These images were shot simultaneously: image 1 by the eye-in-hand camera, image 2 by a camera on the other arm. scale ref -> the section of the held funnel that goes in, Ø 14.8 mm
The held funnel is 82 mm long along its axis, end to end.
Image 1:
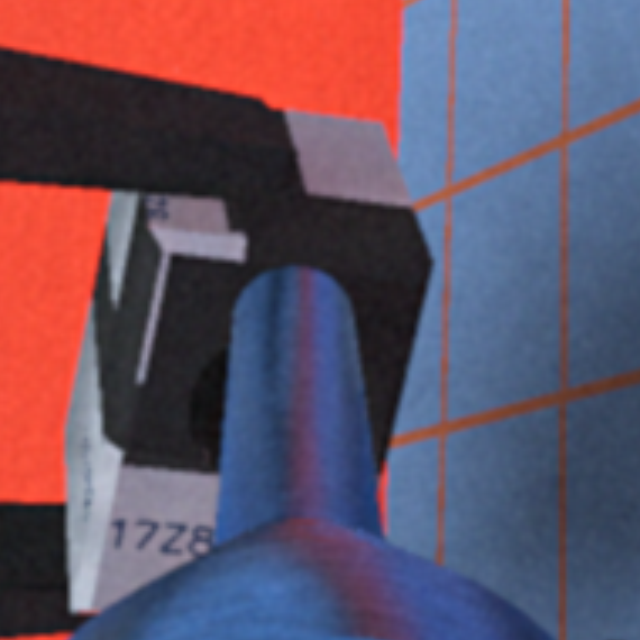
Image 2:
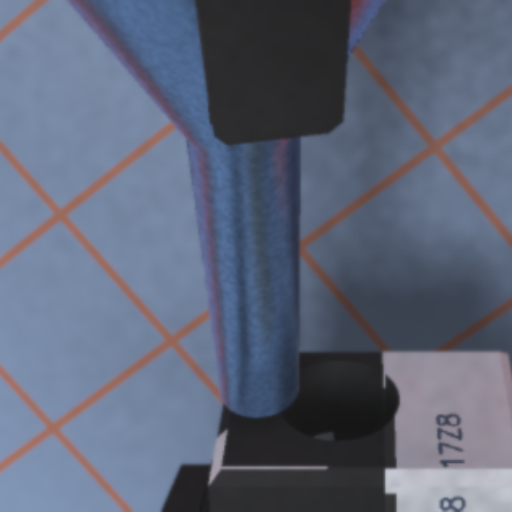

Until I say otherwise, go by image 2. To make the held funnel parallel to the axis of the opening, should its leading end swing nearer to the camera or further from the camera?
nearer
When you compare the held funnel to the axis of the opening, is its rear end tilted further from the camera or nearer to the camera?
nearer
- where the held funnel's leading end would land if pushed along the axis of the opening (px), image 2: (260, 403)
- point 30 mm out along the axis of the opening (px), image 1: (315, 586)
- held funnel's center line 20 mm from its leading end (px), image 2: (252, 282)
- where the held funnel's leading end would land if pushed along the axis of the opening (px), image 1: (289, 305)
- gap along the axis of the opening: 3.0 mm
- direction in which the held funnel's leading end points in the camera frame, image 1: [-0.04, -0.28, 0.96]
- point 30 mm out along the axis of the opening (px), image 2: (336, 226)
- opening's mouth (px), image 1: (277, 409)
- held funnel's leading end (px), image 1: (293, 320)
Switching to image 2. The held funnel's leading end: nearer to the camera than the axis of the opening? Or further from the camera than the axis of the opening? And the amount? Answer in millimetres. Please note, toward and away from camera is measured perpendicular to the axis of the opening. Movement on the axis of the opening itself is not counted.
0.2 mm nearer
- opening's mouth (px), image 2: (339, 398)
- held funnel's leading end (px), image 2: (259, 387)
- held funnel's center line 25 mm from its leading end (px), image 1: (296, 456)
